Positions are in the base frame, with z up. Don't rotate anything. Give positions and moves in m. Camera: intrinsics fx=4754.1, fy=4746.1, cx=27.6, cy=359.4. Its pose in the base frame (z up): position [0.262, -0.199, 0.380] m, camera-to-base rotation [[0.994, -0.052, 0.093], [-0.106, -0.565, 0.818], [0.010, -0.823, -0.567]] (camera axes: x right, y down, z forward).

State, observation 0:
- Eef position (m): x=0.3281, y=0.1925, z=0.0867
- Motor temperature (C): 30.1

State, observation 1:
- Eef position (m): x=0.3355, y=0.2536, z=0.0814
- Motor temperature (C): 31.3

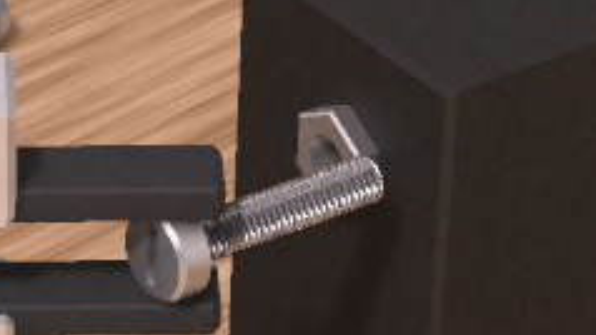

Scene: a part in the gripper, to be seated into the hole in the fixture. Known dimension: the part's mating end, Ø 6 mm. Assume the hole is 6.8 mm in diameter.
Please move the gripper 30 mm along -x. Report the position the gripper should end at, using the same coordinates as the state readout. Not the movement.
x=0.3055, y=0.2536, z=0.0814
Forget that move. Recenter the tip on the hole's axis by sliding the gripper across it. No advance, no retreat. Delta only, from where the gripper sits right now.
x=-0.0056, y=0.0104, z=-0.0050
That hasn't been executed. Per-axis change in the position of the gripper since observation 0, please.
x=0.0074, y=0.0611, z=-0.0053
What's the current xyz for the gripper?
x=0.3355, y=0.2536, z=0.0814
